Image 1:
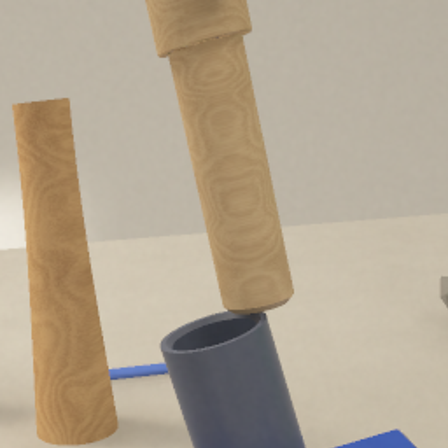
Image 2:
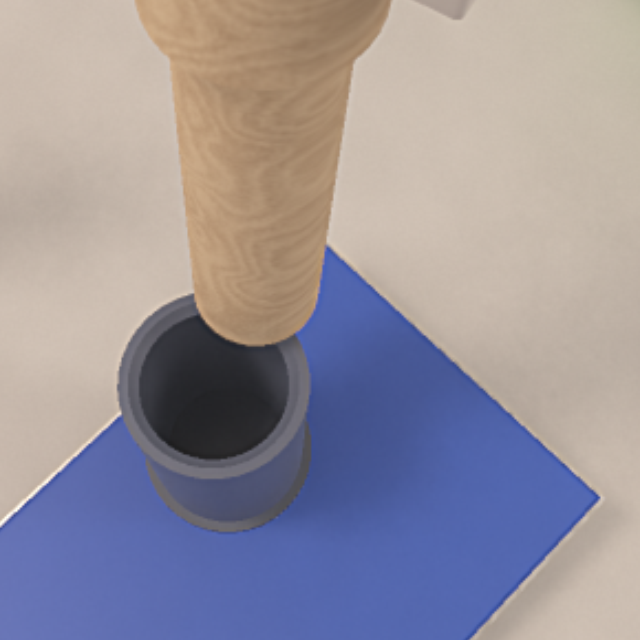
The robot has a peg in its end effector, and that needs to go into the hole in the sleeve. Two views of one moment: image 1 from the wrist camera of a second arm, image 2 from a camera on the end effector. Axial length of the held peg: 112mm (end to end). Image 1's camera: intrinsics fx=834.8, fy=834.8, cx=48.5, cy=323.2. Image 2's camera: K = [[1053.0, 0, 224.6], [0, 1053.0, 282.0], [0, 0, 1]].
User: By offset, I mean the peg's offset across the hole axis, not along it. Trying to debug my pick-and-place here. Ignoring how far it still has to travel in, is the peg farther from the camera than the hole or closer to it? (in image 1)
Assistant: Farther

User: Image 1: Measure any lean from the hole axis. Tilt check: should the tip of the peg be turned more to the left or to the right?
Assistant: right

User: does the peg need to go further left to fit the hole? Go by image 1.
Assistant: yes

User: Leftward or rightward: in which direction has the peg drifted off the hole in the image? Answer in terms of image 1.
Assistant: Rightward

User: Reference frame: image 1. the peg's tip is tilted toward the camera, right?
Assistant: yes

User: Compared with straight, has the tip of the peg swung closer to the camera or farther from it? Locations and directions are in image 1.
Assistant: closer
